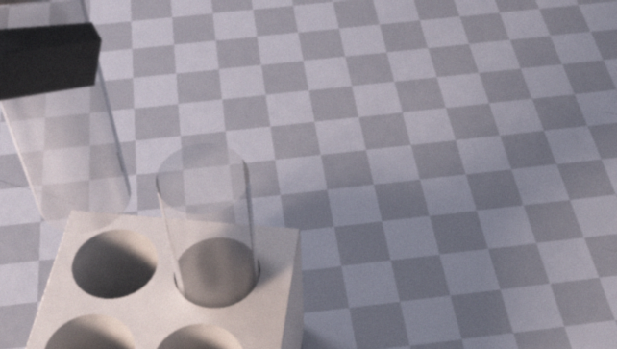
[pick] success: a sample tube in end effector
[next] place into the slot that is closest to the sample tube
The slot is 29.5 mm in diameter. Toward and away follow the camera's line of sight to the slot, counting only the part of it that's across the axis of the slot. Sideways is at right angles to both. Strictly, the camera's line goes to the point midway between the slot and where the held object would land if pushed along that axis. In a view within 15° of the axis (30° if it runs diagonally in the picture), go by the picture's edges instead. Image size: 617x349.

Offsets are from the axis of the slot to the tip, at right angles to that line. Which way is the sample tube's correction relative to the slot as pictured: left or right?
Right
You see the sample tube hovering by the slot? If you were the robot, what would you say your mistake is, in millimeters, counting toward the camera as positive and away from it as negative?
+5 mm
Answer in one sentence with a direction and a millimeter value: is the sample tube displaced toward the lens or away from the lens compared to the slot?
It is displaced 5 mm toward the lens.
